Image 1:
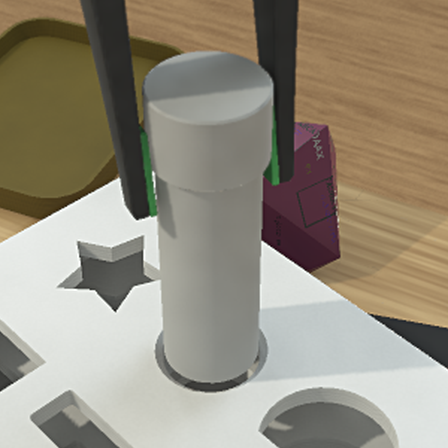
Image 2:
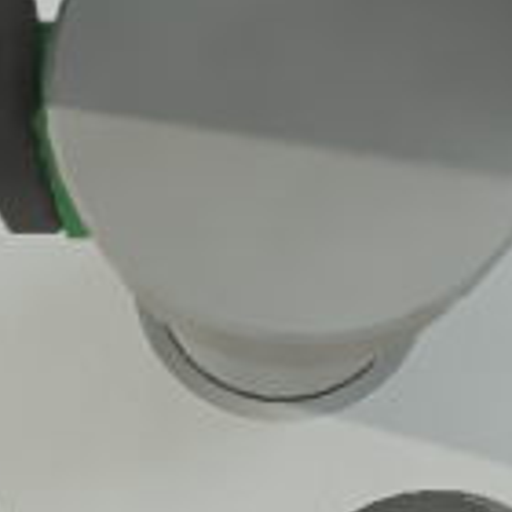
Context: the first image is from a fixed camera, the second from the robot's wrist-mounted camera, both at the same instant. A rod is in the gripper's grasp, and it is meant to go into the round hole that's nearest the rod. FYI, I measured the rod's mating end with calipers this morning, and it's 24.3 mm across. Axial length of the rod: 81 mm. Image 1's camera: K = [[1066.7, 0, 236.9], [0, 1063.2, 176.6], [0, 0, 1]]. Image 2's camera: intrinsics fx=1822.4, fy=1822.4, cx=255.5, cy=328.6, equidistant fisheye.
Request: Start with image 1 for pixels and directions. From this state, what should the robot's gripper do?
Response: It's lined up and straight, so push it straight in.
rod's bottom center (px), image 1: (211, 346)
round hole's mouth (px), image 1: (211, 348)
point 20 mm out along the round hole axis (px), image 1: (210, 294)
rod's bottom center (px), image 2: (282, 271)
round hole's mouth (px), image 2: (282, 272)
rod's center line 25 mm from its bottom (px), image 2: (287, 234)
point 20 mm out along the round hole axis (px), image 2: (285, 243)
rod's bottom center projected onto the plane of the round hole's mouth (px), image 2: (282, 272)
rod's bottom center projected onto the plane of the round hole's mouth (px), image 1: (211, 349)
